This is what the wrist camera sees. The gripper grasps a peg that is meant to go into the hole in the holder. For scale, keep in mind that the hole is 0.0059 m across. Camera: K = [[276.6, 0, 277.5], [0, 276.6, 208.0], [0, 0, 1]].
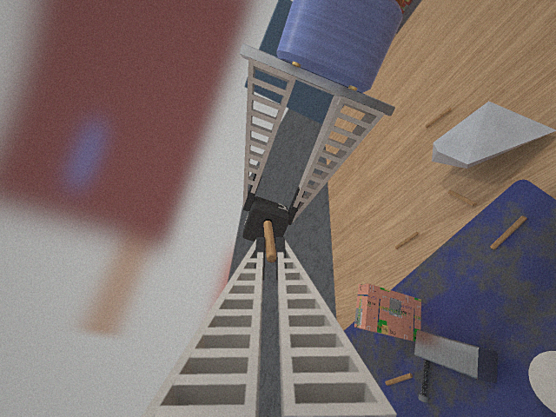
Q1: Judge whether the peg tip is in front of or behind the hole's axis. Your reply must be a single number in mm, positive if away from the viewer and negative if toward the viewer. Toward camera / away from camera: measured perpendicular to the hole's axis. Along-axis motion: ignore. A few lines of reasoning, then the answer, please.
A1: Leading end at (267, 223), hole at (268, 222)
Gap along the axis ≈ 7.8 mm
Pushed straight in, it lands at (267, 218)
Its miss has a component of 3.7 px toward the viewer
Scale that way ≈ 1.35 px/mm
Offset = 3.7 / 1.35 = 2.7 mm
Answer: -2.7

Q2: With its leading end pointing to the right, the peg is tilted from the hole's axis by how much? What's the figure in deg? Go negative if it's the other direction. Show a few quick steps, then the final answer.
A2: Leading end at (267, 223)
30 mm back along its center line: (270, 246)
If it were straight, that would be at (267, 247)
The difference has a component of 3.3 px to the right
At about 1.84 px/mm, that's 3.3 / 1.84 = 1.8 mm
Its rear end leans asin(1.8 / 30) = 3° that way, so its leading end points to the left
Answer: -3

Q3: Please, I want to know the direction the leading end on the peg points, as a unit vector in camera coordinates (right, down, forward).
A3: [-0.08, -0.36, 0.93]
